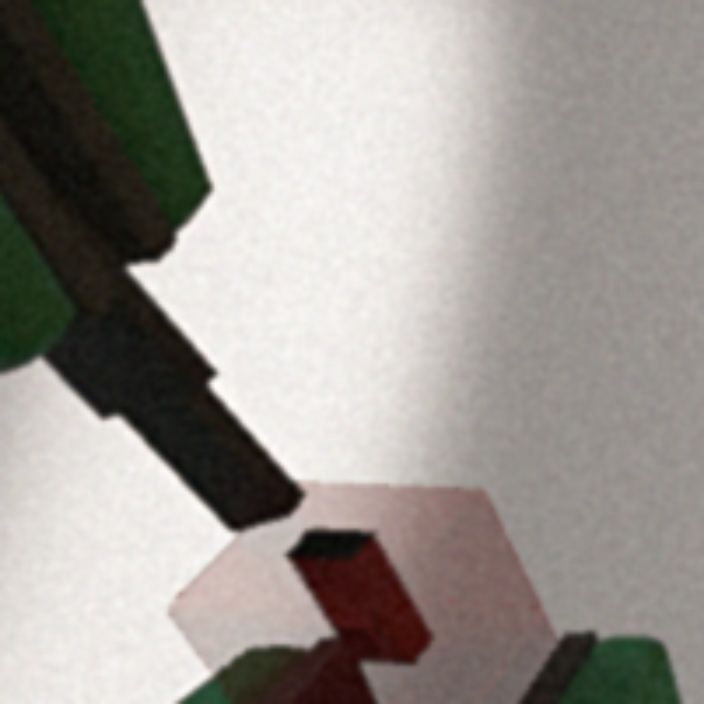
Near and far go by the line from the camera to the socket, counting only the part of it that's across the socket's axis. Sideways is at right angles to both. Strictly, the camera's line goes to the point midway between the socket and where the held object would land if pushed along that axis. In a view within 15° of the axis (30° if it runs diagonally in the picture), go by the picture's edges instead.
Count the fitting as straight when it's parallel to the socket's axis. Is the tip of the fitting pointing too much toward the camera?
Yes
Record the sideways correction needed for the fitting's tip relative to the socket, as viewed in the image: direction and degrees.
Left, 9°
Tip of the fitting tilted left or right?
Right
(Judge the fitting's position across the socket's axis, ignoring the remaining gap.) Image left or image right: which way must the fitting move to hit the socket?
Image right
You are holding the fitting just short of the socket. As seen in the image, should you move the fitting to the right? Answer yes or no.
Yes
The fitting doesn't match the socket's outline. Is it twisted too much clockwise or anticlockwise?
anticlockwise
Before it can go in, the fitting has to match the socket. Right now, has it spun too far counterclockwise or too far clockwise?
counterclockwise
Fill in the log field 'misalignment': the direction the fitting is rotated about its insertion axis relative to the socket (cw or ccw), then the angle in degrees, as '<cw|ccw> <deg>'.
ccw 11
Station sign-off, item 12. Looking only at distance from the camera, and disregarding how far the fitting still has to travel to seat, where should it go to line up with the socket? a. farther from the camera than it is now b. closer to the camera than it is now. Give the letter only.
b
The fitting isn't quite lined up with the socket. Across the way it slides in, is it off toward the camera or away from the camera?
away
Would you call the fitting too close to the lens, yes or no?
No
